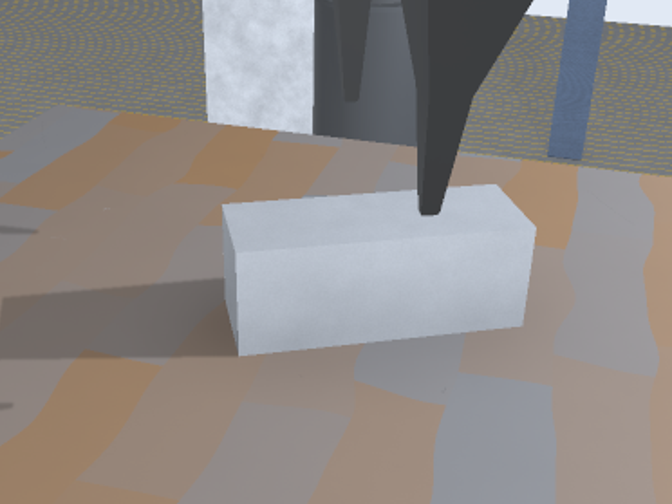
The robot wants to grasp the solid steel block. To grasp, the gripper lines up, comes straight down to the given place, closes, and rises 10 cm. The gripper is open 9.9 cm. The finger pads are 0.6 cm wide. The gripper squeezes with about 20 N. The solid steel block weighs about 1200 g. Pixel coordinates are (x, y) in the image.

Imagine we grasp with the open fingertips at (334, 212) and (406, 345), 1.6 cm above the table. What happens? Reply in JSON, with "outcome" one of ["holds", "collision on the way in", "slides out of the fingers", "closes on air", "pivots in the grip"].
{"outcome": "holds"}
